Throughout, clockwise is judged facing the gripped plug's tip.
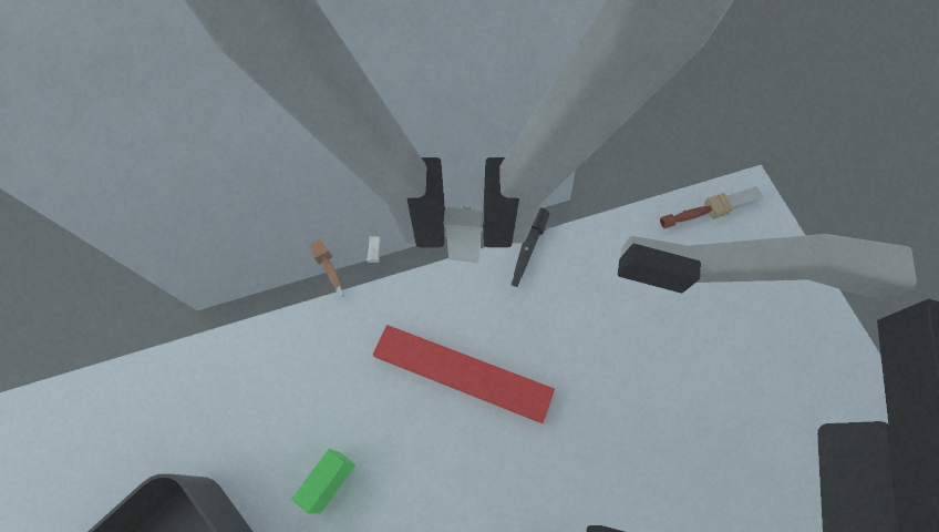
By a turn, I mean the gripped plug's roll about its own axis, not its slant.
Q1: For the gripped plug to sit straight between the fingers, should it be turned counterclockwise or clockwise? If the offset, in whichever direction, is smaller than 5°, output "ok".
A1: clockwise
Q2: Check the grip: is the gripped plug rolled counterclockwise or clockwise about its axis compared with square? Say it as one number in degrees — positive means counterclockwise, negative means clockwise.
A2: 7.1
